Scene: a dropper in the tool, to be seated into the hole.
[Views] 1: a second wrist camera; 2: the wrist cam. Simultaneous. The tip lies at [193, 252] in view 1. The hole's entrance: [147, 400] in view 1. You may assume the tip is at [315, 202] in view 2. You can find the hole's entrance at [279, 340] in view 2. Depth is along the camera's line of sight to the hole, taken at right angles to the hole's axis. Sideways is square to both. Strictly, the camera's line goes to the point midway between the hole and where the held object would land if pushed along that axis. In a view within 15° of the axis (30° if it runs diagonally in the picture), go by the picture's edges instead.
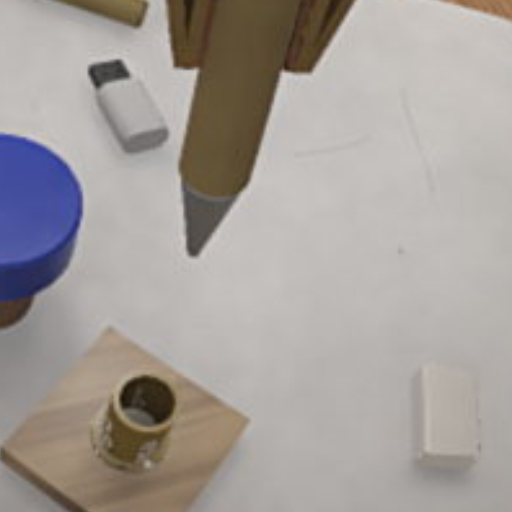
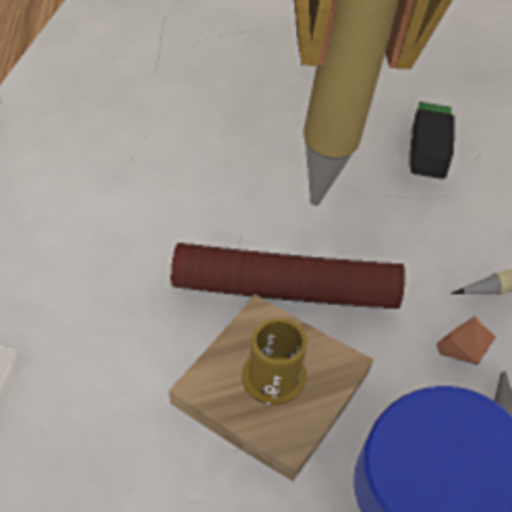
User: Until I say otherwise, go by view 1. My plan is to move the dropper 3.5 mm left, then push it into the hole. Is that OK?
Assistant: No. That move goes the wrong way. Swing the dropper's rear end 4.6 deg right and 2.4 deg toward the camera, pivoting on its tip. Move the dropper 3.5 mm right. Then push it straight in.
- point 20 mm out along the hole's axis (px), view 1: [166, 360]
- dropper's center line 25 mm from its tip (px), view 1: [220, 147]
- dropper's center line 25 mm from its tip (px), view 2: [336, 117]
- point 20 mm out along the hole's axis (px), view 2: [285, 299]
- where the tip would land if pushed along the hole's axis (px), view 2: [291, 343]
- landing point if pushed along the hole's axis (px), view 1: [132, 395]
